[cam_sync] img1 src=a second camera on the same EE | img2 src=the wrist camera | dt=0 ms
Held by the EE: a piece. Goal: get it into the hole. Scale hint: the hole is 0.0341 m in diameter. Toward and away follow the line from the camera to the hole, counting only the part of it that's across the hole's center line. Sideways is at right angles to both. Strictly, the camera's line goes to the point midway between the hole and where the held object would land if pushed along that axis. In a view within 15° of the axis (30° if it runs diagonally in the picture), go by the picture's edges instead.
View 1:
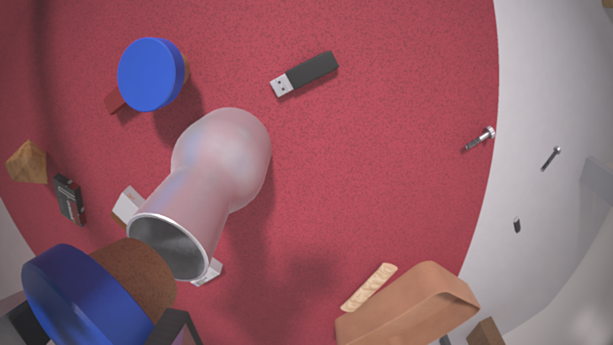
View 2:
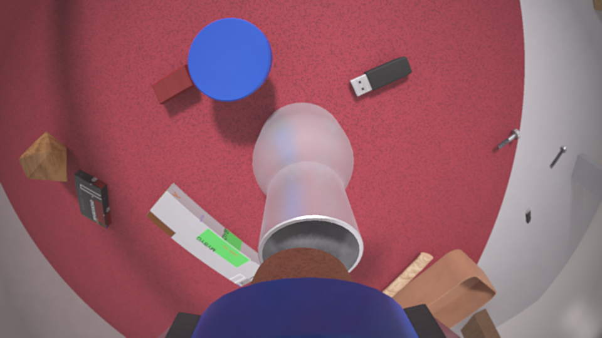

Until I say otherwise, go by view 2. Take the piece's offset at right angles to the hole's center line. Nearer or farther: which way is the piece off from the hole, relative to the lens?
Nearer
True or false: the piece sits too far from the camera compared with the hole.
False
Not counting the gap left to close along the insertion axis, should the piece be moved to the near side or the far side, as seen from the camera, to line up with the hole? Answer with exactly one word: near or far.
far
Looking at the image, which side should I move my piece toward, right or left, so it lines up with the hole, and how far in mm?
Right, 3.6 mm
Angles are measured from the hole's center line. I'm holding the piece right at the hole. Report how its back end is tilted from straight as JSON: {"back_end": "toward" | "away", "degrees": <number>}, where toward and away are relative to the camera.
{"back_end": "toward", "degrees": 17}
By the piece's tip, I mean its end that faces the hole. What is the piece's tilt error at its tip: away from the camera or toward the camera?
The tip is off by 17° away from the camera.
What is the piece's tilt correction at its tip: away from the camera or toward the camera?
The tip needs 17° toward the camera.
